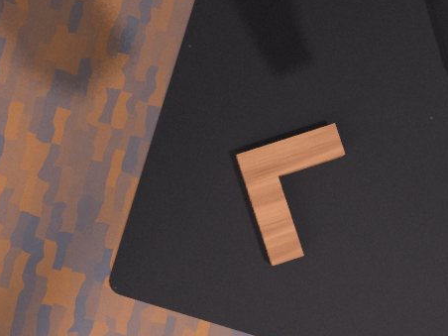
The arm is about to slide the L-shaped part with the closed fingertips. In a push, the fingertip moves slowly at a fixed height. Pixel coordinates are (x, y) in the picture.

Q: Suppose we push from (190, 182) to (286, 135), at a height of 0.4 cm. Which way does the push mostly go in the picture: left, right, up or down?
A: right

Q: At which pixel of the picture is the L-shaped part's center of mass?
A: (283, 184)

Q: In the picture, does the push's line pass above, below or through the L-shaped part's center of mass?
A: Above it

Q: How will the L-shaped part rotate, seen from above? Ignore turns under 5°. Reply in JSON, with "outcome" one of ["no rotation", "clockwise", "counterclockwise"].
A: {"outcome": "clockwise"}
